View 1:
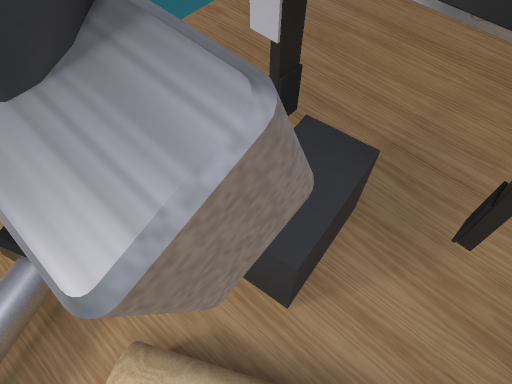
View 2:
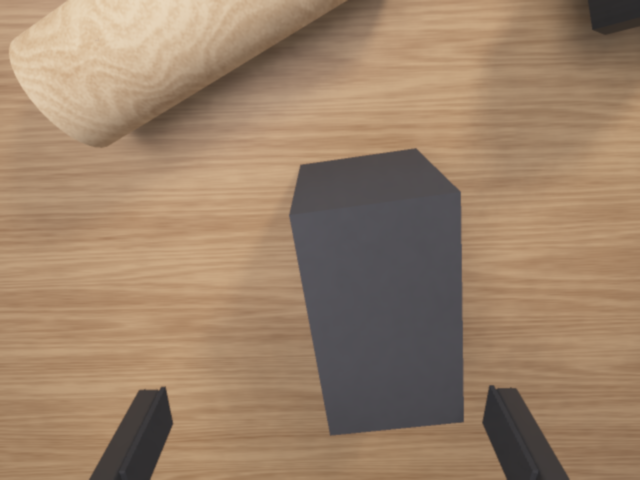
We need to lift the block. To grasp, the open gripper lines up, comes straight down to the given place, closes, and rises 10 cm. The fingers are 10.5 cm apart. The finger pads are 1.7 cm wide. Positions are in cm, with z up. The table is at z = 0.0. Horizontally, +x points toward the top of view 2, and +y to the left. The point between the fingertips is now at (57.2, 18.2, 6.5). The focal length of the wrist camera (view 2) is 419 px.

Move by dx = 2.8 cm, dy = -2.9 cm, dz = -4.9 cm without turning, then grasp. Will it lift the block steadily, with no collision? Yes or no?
Yes

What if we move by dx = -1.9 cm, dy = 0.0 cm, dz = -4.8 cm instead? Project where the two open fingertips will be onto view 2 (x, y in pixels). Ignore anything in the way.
(211, 356) and (441, 354)

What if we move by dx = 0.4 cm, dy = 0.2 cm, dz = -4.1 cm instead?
(196, 324) and (447, 322)

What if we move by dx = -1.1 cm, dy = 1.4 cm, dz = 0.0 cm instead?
(133, 428) and (438, 428)

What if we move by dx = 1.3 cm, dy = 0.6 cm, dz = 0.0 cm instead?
(146, 374) and (472, 373)
